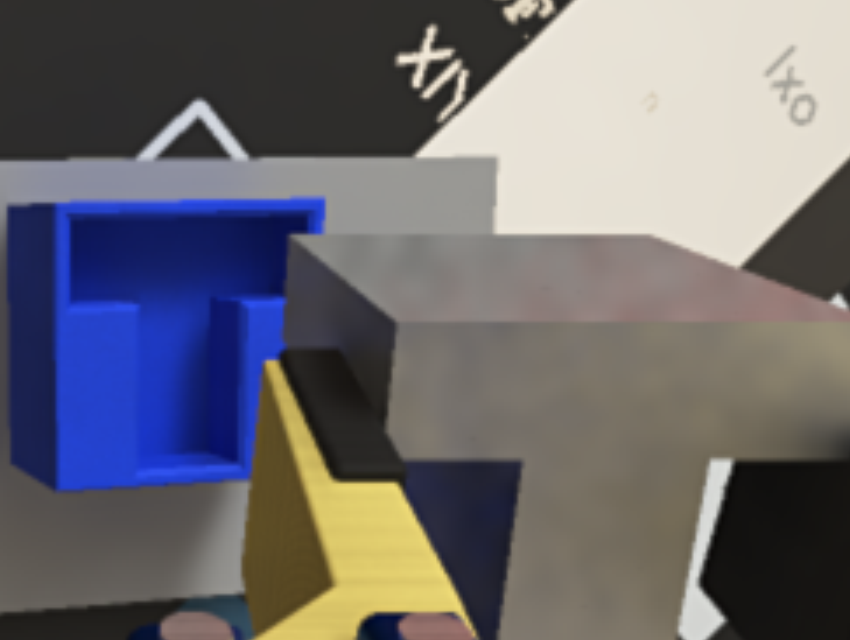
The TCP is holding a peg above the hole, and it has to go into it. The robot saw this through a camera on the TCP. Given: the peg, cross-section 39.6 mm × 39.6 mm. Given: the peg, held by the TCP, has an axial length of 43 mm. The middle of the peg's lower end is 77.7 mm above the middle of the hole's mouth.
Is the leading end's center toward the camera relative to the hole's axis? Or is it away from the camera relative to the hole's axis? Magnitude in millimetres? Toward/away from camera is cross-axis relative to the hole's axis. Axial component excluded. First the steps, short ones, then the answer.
Leading end at (449, 407), hole at (191, 344)
Gap along the axis ≈ 77.7 mm
Pushed straight in, it lands at (193, 351)
Its miss has a component of 3.4 px away from the camera
Scale that way ≈ 5.6 px/mm
Offset = 3.4 / 5.6 = 0.6 mm
=> Away, 0.6 mm

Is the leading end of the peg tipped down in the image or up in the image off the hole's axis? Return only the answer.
Up

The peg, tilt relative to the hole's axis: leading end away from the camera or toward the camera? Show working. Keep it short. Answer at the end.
Leading end at (449, 407)
30 mm back along its center line: (547, 497)
If it were straight, that would be at (622, 445)
The difference has a component of 51.0 px toward the camera
At about 9.05 px/mm, that's 51.0 / 9.05 = 5.6 mm
Its rear end leans asin(5.6 / 30) = 11° that way, so its leading end points away from the camera
=> Away

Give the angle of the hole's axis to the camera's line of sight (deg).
22 degrees

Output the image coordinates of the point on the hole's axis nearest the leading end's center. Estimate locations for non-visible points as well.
(446, 397)
